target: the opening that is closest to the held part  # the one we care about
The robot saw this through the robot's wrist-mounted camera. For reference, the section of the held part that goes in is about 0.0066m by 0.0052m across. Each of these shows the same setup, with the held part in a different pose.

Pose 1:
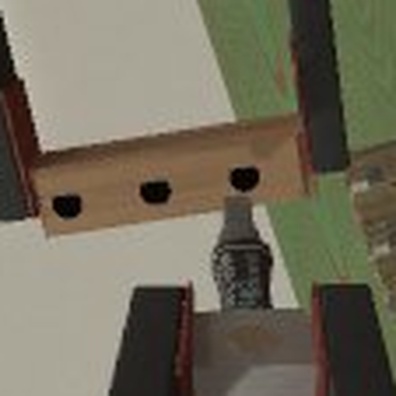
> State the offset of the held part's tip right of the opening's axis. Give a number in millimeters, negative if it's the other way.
-1.8
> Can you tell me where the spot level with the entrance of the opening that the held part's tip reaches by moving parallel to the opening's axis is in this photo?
(236, 180)

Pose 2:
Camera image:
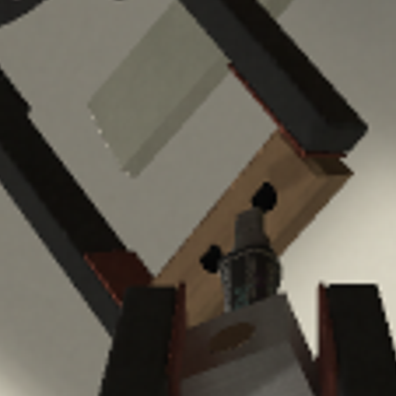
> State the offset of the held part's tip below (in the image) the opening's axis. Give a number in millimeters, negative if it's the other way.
3.5
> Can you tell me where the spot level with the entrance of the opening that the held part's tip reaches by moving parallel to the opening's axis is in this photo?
(275, 210)

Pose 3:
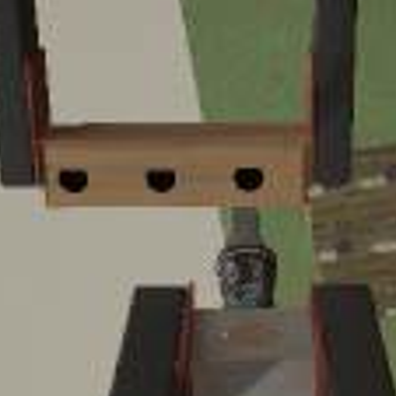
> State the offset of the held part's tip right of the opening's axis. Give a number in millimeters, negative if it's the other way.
-1.1
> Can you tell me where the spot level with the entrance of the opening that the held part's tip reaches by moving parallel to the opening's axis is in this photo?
(244, 180)
